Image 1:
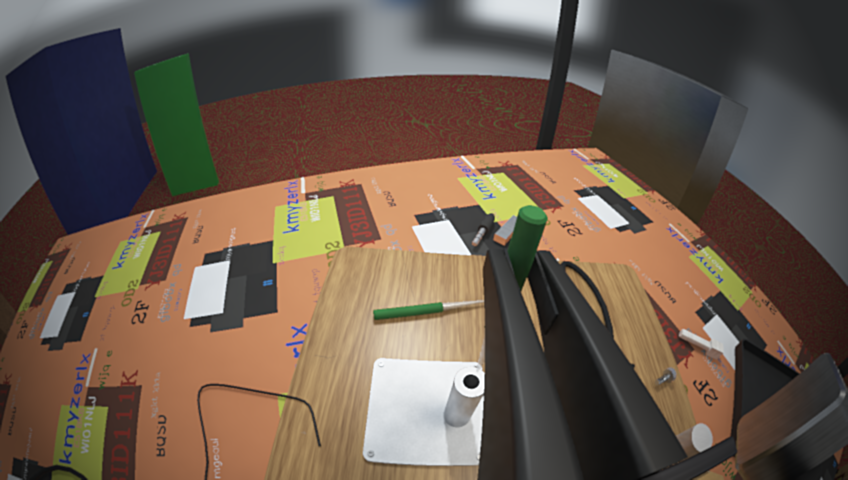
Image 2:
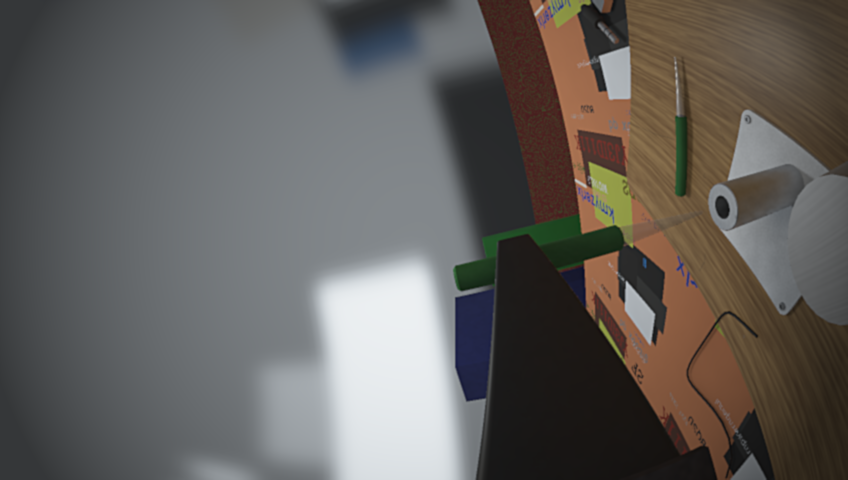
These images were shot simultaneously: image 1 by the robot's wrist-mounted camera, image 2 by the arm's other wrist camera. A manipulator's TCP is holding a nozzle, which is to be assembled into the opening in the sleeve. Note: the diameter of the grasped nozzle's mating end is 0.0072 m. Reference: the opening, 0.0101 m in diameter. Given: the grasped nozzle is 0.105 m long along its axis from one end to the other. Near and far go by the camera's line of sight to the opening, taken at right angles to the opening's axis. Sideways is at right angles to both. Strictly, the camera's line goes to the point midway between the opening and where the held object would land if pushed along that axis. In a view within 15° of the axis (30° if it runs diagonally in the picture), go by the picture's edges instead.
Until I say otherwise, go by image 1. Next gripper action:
It's lined up and straight, so slide it straight in.
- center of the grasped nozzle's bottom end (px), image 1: (477, 371)
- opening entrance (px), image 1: (471, 381)
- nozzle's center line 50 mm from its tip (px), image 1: (498, 318)
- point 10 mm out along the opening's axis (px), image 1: (474, 374)
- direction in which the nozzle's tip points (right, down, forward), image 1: [-0.03, 0.76, 0.65]
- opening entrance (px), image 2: (722, 207)
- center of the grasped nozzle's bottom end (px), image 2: (701, 212)
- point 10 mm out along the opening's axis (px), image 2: (707, 212)
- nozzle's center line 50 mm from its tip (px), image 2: (601, 242)
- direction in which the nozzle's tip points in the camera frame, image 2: [0.95, -0.24, -0.19]
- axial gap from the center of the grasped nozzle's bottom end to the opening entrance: 14 mm
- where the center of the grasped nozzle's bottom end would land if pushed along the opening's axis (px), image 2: (722, 205)
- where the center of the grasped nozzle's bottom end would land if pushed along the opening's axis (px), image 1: (473, 381)
